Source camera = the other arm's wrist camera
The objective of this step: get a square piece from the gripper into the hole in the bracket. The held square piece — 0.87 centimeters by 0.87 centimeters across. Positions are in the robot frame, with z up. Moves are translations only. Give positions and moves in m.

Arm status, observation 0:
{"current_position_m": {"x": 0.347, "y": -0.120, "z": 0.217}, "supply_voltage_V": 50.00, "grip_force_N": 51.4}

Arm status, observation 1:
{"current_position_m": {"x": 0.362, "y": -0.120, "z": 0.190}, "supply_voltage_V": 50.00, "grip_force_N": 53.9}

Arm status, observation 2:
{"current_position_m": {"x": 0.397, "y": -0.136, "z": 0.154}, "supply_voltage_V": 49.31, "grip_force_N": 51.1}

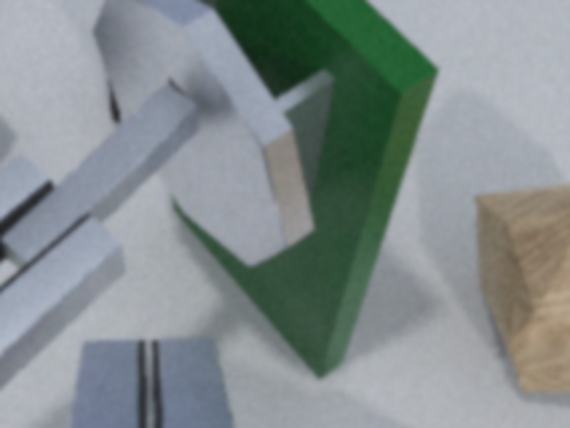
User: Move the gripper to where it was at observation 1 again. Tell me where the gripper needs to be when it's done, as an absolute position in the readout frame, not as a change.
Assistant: {"x": 0.362, "y": -0.120, "z": 0.190}

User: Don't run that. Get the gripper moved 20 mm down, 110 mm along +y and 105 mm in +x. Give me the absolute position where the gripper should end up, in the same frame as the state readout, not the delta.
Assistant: {"x": 0.502, "y": -0.026, "z": 0.134}
